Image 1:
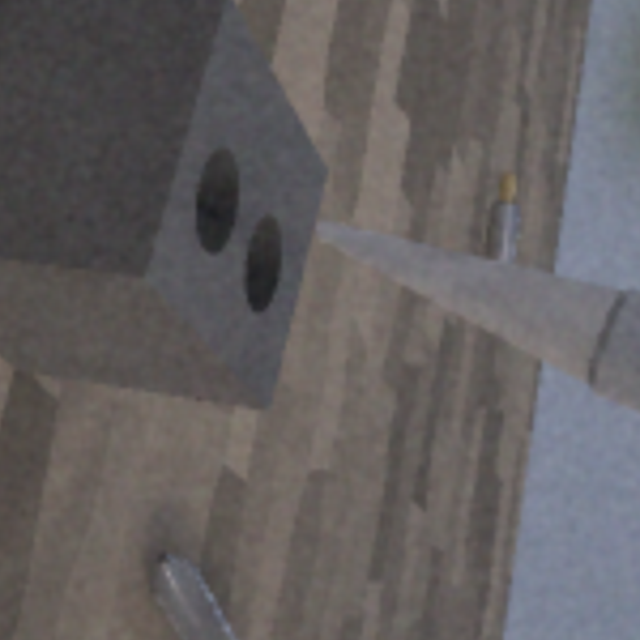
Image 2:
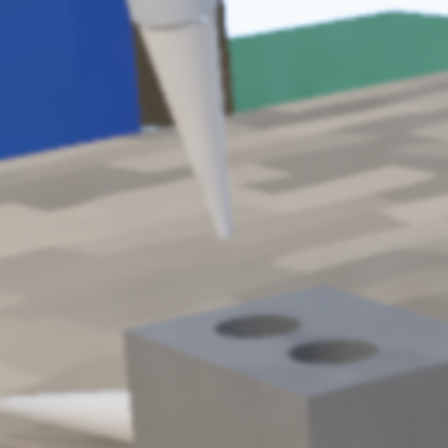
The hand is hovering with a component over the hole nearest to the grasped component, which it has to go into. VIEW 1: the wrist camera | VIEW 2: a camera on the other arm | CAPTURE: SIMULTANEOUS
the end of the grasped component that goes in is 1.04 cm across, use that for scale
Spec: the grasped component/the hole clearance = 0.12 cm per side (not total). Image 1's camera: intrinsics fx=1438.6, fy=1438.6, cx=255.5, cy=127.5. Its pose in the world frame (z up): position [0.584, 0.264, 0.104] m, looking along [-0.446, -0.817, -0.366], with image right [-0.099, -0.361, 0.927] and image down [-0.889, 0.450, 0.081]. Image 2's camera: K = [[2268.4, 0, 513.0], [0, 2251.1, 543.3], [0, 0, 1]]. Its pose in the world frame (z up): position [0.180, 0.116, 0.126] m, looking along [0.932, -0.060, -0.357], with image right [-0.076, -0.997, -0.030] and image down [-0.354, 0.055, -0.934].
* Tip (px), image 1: (319, 228)
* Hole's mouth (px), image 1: (218, 200)
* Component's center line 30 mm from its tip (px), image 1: (576, 326)
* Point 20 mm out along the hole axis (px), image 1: (381, 218)
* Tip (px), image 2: (225, 235)
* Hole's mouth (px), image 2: (257, 326)
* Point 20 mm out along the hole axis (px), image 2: (247, 191)
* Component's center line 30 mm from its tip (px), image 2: (181, 37)
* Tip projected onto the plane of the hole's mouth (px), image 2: (233, 327)
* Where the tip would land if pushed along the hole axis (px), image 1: (206, 215)
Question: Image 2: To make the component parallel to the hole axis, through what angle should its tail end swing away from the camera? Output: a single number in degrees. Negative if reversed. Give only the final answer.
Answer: 12
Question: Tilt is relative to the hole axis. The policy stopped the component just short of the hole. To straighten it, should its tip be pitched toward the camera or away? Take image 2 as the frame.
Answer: Its tip should be pitched toward the camera.
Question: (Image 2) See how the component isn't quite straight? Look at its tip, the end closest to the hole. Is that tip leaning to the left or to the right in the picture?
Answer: Right
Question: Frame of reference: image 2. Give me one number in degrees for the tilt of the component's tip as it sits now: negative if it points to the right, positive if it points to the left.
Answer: -7°
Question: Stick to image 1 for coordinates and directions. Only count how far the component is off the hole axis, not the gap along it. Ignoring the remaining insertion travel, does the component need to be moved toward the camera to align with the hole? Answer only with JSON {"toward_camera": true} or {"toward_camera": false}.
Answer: {"toward_camera": false}
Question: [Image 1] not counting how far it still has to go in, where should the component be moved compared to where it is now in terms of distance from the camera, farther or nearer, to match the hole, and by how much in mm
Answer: farther, 3 mm
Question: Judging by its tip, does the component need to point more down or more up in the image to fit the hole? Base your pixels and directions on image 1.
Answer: down
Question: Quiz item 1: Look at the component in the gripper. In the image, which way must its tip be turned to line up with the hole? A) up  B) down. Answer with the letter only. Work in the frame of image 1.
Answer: B
